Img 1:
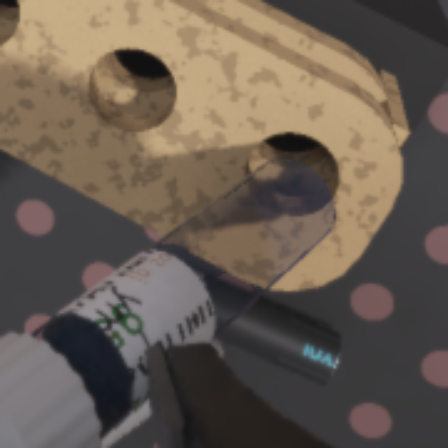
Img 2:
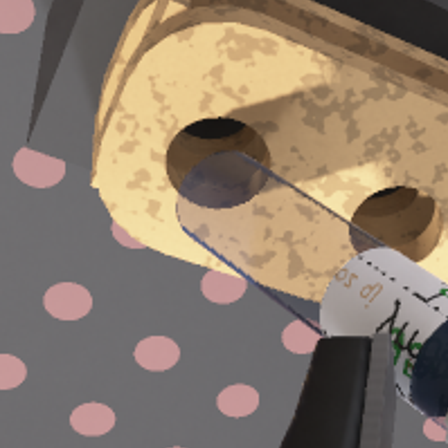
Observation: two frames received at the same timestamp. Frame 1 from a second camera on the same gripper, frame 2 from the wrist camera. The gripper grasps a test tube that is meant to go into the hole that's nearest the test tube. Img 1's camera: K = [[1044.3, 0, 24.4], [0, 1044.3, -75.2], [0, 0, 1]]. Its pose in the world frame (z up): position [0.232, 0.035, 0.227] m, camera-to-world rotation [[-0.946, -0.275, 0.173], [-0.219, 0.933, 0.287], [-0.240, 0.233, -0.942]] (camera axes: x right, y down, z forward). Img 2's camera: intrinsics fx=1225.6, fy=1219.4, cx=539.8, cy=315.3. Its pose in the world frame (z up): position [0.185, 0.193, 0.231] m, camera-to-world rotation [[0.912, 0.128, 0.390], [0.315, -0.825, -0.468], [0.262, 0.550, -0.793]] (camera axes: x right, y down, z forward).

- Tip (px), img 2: (217, 195)
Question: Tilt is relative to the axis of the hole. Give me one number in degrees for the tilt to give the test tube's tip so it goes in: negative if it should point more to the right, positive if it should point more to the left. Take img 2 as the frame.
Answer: -28°
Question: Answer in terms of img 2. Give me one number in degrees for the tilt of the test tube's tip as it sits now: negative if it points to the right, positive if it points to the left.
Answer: +28°
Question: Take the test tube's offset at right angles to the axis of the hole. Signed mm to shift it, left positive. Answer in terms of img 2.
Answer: -0.6 mm
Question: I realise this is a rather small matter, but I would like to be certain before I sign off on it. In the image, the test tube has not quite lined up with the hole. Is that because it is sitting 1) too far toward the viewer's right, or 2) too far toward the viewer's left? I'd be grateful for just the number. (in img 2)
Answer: 2
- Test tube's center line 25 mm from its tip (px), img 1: (209, 268)
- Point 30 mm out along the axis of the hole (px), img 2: (231, 269)
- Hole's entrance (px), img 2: (218, 164)
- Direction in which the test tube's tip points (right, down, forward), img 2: [-0.69, -0.43, 0.59]
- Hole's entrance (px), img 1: (292, 174)
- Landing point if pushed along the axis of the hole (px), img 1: (296, 172)
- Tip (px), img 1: (296, 198)
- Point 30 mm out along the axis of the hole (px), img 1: (292, 274)
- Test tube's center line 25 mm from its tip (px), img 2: (320, 267)
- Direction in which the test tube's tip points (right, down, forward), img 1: [0.67, -0.21, 0.71]
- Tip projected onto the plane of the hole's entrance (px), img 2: (214, 167)
